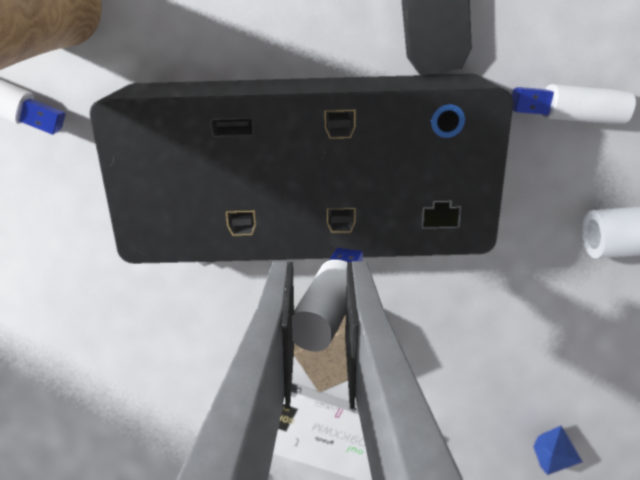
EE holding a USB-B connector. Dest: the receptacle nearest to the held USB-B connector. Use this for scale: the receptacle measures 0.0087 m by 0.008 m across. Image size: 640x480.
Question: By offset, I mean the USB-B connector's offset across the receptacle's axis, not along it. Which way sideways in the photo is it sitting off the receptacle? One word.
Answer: right

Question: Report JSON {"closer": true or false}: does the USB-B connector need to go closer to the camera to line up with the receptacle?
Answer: {"closer": true}

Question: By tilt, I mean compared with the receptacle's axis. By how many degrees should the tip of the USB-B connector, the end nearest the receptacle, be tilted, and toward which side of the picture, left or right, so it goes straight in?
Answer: 17° to the left

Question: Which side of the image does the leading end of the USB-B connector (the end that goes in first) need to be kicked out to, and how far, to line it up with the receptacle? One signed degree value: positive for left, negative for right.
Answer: 17°
